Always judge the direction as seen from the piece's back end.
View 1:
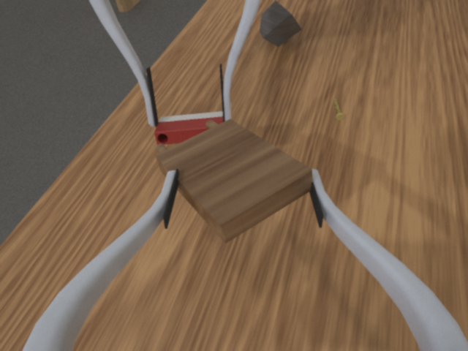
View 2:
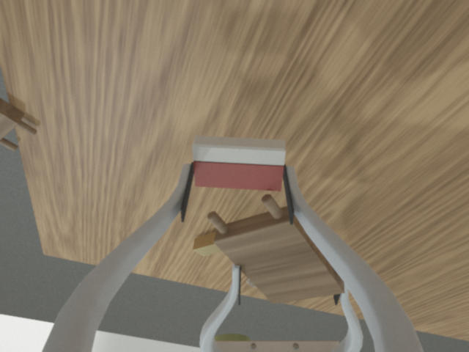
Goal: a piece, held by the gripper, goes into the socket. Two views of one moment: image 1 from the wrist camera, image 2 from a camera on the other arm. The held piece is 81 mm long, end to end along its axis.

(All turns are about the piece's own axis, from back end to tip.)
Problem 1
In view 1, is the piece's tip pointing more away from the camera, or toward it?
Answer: Away
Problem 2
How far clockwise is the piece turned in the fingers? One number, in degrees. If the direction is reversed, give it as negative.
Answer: -12
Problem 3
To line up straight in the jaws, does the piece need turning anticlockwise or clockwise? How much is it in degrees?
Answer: 12° clockwise
